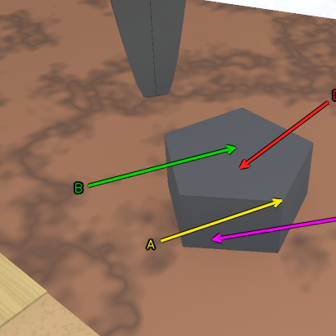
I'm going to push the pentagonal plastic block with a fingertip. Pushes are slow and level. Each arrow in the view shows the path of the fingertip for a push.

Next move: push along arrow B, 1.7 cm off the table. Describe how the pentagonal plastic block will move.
It slides, and turns clockwise by about 30° (seen from above).
